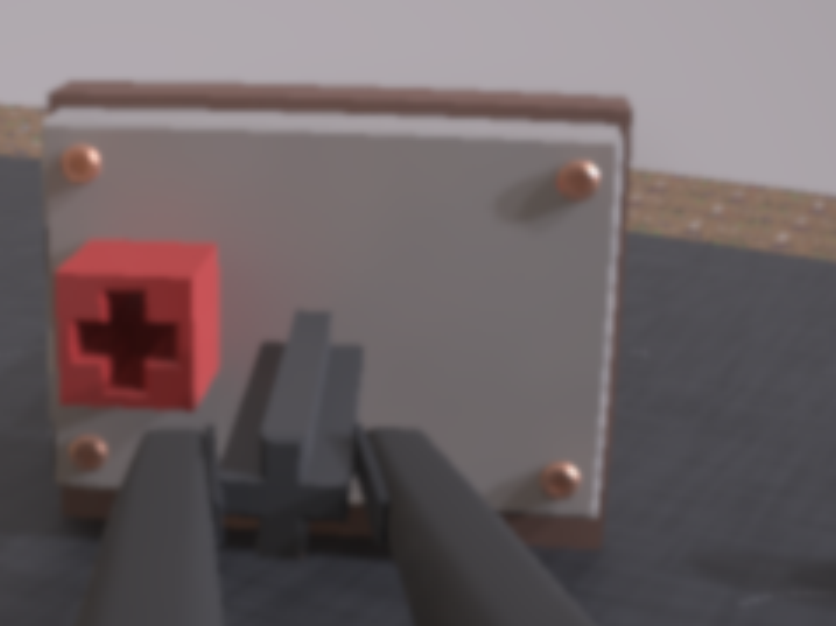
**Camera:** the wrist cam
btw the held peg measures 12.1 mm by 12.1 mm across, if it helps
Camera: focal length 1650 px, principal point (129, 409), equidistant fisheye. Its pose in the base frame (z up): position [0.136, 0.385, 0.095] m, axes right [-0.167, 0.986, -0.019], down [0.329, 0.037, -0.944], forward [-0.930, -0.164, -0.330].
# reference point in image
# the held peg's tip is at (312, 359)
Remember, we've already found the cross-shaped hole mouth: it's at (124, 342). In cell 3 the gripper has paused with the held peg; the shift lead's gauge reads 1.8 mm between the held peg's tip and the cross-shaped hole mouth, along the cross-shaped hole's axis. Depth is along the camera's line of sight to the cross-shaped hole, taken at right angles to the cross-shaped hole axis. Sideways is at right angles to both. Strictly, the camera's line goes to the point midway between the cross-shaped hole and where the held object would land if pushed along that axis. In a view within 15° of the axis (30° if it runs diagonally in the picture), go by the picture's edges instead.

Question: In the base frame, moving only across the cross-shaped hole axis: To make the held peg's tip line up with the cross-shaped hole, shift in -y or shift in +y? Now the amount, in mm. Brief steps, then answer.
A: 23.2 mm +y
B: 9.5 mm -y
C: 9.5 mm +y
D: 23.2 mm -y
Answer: Move right ≈ -20.7 mm, along [0.04, 0.88, -0.47]
Move away from the camera ≈ 10.7 mm, along [-0.02, -0.47, -0.88]
y: -20.7 × 0.88 + 10.7 × -0.47 = -23.2 mm
So: D
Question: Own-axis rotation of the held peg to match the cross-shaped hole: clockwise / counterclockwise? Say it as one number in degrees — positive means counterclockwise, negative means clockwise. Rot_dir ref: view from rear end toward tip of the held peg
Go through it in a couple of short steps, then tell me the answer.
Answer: Across its tip, its midline runs from (266, 357) to (358, 361)
Matched to the cross-shaped hole, that would run from (266, 357) to (358, 360)
So it's rolled about 1° clockwise
So: 1
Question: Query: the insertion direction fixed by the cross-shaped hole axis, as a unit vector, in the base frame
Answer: [-1.00, 0.05, 0.00]
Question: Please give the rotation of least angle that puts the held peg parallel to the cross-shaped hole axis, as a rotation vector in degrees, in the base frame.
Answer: [0, 2, -3]
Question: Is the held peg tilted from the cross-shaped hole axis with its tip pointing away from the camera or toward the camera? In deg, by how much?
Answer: away, 4°
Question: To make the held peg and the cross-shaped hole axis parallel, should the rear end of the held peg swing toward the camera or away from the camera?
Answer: away
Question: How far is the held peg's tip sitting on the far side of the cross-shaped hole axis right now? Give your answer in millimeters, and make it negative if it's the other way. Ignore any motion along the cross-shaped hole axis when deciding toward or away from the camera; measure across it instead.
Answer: -10.7
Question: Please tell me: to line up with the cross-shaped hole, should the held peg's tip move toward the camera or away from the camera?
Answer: away
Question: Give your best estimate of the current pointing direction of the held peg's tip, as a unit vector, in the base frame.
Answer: [-1.00, -0.01, -0.04]
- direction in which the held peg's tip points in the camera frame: [0.16, -0.29, 0.94]
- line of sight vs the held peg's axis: 15°
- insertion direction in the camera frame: [0.22, -0.33, 0.92]
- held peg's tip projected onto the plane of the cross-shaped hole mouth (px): (314, 354)
